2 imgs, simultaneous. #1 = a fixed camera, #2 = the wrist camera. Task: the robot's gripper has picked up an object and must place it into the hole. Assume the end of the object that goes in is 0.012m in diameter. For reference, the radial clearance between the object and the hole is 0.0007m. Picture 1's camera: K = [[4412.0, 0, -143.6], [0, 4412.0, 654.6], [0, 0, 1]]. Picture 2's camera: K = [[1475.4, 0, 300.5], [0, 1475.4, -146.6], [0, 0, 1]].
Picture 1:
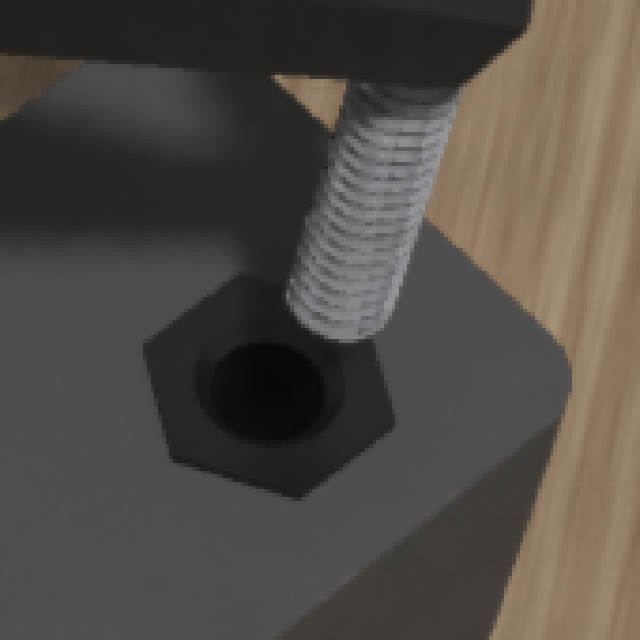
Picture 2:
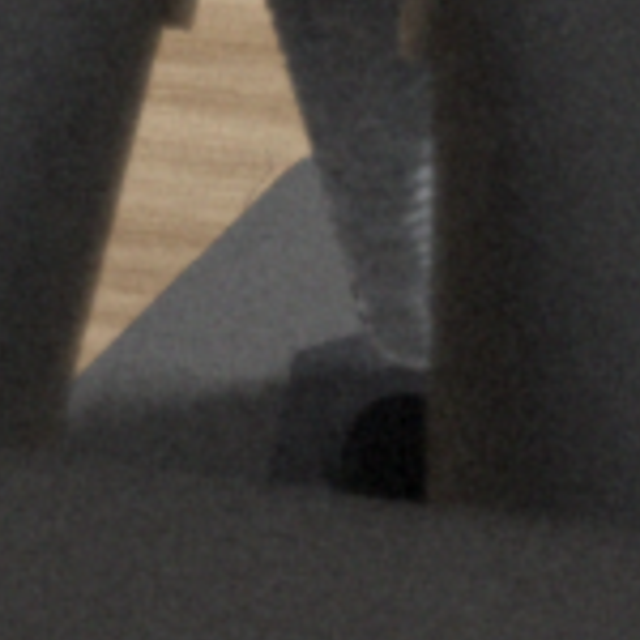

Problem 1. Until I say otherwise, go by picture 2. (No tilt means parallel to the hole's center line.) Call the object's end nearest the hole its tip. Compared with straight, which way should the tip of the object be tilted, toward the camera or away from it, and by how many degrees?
Away from the camera, 2.6°
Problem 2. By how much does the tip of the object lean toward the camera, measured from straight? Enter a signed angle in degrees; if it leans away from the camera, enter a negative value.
2.6°
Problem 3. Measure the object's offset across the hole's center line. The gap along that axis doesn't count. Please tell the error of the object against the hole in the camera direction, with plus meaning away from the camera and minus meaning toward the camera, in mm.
+5.6 mm
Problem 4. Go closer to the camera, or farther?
Closer.
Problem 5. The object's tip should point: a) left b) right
a
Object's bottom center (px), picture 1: (338, 302)
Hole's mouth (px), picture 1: (269, 381)
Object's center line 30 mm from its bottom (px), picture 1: (396, 114)
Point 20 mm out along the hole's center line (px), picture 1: (289, 286)
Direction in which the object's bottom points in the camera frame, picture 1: [-0.11, 0.59, 0.80]
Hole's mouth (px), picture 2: (409, 452)
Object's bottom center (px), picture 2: (426, 310)
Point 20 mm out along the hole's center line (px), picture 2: (418, 369)
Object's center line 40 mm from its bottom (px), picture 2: (360, 31)
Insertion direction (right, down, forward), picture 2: [0.02, 0.66, 0.75]
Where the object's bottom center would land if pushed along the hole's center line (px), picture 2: (417, 395)
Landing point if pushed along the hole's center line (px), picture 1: (317, 395)
